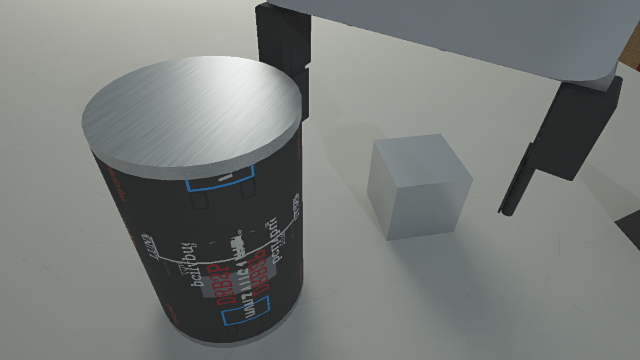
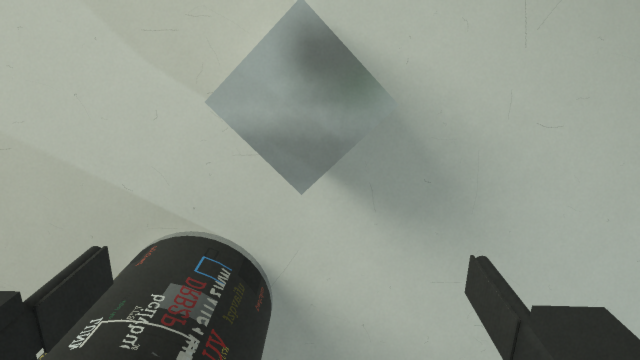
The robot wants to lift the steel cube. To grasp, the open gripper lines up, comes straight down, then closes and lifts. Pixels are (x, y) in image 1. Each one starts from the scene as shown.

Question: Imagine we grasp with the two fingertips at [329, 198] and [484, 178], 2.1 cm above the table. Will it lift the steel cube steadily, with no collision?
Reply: Yes

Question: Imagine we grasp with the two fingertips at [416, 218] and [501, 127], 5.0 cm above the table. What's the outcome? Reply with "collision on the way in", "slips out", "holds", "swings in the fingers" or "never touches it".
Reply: never touches it

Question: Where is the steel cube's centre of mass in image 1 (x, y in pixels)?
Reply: [414, 186]

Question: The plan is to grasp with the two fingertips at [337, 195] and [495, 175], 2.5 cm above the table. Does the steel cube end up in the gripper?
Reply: Yes

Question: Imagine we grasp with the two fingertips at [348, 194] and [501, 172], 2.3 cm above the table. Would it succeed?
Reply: Yes.

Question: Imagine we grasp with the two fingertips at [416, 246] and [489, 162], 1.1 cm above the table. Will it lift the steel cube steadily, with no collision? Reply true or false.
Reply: false
